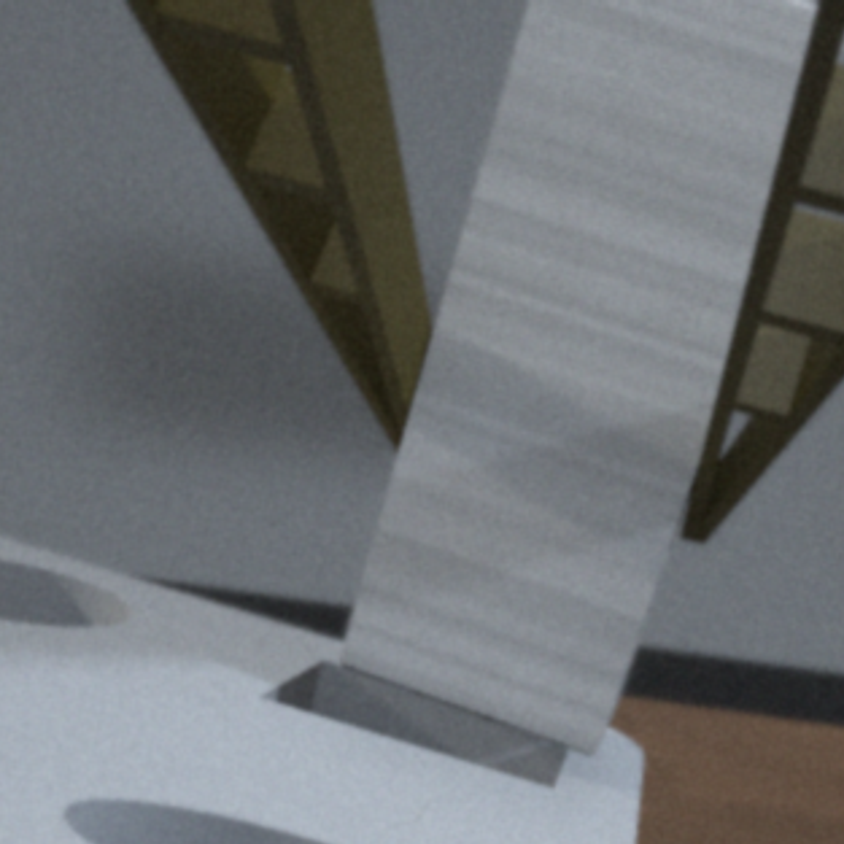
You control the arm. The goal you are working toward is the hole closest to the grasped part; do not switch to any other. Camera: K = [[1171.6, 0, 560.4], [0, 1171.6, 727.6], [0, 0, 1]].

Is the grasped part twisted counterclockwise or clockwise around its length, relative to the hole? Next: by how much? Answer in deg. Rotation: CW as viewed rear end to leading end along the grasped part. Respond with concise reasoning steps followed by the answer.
Across its leading end, its midline runs from (370, 656) to (596, 737)
Matched to the hole, that would run from (368, 656) to (597, 736)
So it's rolled about 2° clockwise
Answer: Clockwise, 2°

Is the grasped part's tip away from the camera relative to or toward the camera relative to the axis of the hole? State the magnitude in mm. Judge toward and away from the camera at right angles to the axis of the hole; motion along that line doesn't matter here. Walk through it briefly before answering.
Leading end at (482, 696), hole at (428, 718)
Gap along the axis ≈ 3.5 mm
Pushed straight in, it lands at (474, 727)
Its miss has a component of 3.9 px away from the camera
Scale that way ≈ 2.47 px/mm
Offset = 3.9 / 2.47 = 1.6 mm
Answer: Away, 1.6 mm

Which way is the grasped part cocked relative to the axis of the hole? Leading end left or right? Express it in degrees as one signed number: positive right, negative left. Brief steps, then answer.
Leading end at (482, 696)
50 mm back along its center line: (637, 216)
If it were straight, that would be at (620, 211)
The difference has a component of 18.4 px right
At about 10.41 px/mm, that's 18.4 / 10.41 = 1.8 mm
Its rear end leans asin(1.8 / 50) = 2° that way, so its leading end points left
Answer: -2

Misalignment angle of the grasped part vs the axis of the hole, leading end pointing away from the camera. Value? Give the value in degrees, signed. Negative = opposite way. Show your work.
If it were straight, the grasped part would be seen about 76° from end-on
It's seen about 76° from end-on
Its rear end leans 76 - 76 = 0°
Answer: 0
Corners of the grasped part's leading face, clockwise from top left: (345, 669), (391, 644), (604, 720), (587, 756)
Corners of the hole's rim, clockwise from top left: (258, 697), (323, 660), (572, 737), (554, 788)
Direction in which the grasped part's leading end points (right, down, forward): [-0.31, 0.92, 0.24]
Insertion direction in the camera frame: [-0.28, 0.93, 0.24]
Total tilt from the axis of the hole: 2°
